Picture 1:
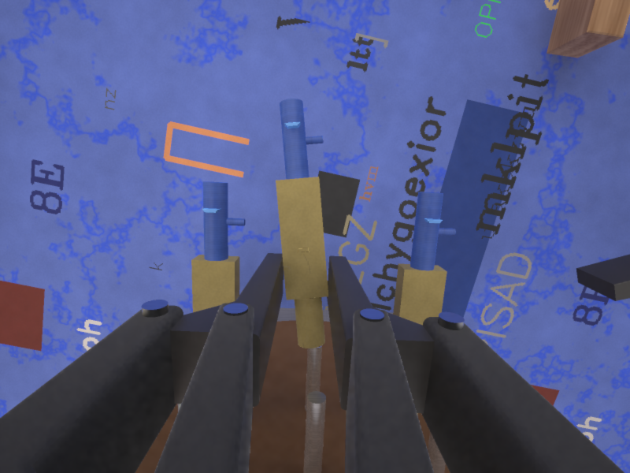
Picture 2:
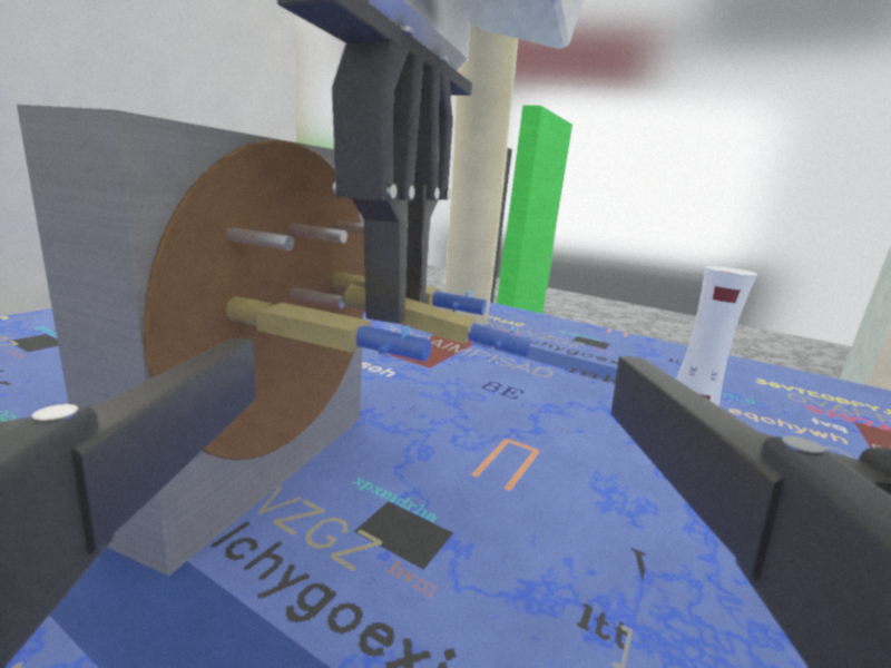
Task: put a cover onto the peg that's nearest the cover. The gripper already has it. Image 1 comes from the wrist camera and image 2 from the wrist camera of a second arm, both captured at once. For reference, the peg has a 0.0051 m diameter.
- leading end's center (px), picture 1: [311, 343]
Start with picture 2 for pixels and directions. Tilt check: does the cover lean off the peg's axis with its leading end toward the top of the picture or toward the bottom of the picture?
up
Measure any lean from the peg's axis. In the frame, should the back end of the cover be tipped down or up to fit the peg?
up
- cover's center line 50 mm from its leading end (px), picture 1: [299, 198]
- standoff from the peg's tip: 2.1 mm
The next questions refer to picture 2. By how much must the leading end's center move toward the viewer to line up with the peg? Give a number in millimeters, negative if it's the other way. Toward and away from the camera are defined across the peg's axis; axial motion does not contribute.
0.3
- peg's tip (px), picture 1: [315, 344]
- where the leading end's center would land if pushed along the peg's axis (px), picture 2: [344, 294]
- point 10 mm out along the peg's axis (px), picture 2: [362, 306]
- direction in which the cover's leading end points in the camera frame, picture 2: [-0.95, -0.28, 0.15]
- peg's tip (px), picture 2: [342, 302]
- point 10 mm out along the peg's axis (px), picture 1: [316, 318]
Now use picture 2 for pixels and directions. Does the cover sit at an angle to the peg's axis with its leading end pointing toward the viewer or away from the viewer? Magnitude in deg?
toward, 9°
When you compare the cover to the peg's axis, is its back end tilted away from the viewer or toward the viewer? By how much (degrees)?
away, 9°
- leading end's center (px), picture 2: [348, 294]
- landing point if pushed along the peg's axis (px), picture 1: [311, 349]
